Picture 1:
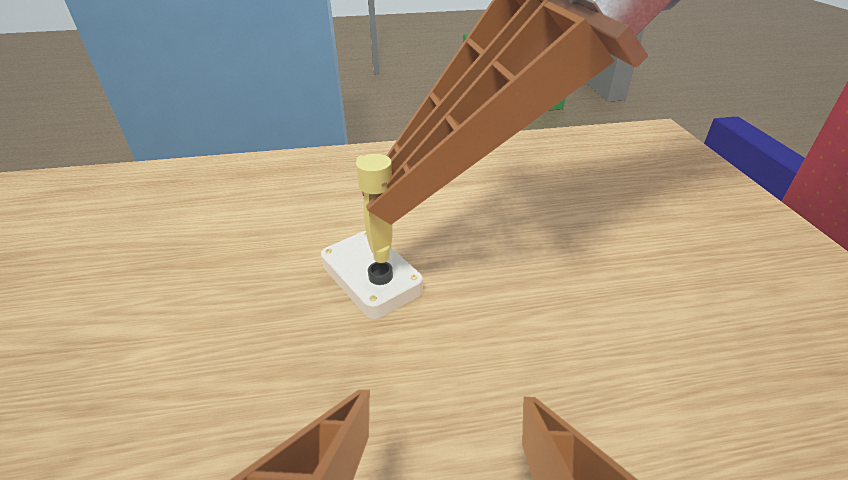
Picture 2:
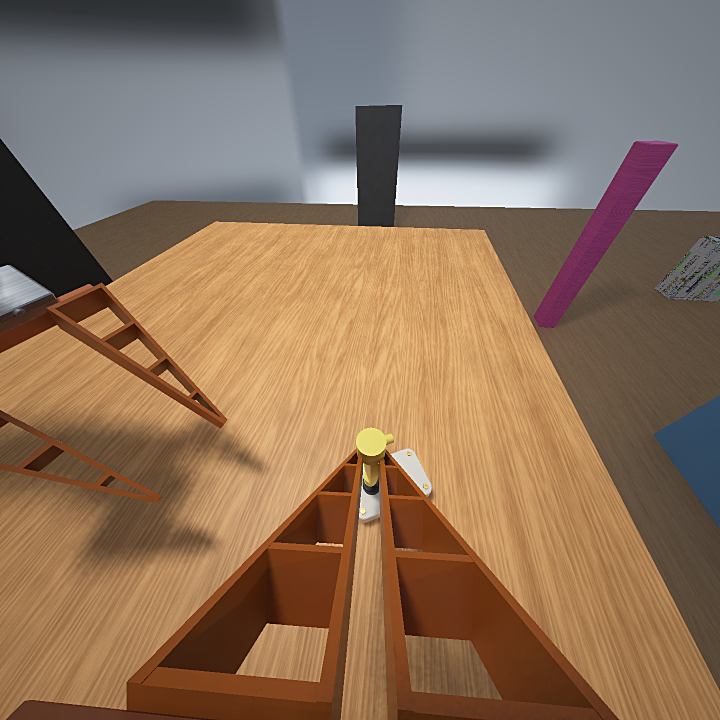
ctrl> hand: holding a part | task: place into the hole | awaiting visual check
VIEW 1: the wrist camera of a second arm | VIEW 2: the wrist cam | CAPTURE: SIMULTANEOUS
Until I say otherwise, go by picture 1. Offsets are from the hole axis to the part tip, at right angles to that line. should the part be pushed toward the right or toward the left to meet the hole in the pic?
toward the left

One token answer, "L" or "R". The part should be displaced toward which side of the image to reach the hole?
L

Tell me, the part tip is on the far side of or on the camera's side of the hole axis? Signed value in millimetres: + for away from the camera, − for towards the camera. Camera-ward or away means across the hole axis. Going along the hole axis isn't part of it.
-1.1
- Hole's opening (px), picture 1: (379, 268)
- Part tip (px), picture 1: (381, 257)
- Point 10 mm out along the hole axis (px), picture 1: (378, 255)
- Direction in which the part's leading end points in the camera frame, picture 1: [0.01, 0.78, 0.62]
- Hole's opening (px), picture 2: (371, 482)
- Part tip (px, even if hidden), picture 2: (370, 479)
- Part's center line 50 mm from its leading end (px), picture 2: (370, 450)
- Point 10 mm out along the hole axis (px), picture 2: (372, 477)
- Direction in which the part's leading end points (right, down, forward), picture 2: [0.02, 0.69, 0.73]
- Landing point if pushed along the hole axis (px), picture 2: (370, 484)
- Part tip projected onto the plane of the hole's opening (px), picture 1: (382, 269)

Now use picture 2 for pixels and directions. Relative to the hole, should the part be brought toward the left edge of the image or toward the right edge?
It should be brought toward the right edge.
